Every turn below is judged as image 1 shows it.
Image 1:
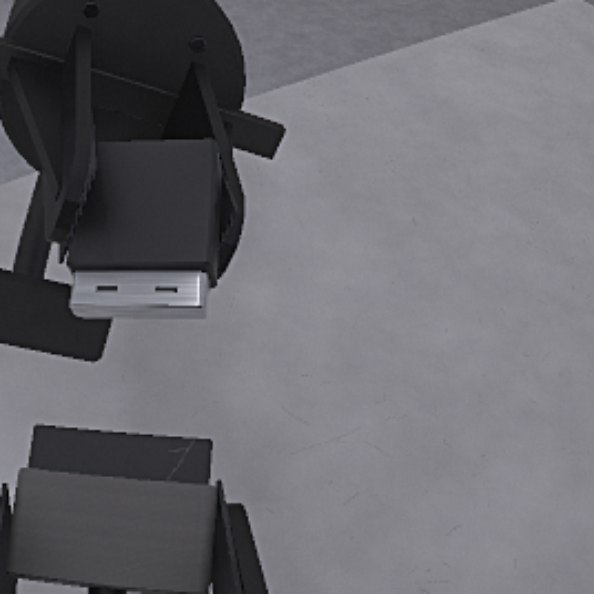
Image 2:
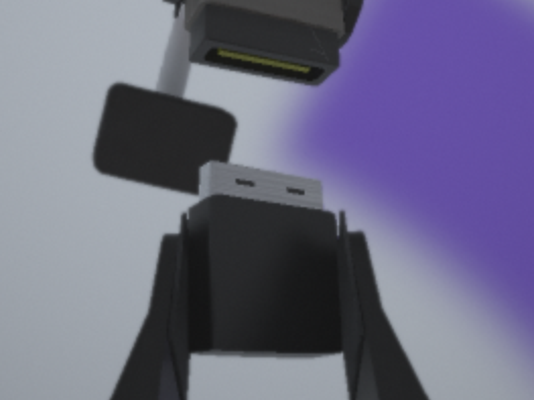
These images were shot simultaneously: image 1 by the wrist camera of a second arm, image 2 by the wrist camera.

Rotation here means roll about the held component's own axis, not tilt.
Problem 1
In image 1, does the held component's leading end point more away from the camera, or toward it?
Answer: toward
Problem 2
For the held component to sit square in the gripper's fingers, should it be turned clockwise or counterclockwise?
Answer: clockwise
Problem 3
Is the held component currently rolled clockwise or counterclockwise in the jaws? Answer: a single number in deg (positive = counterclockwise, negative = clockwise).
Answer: 30
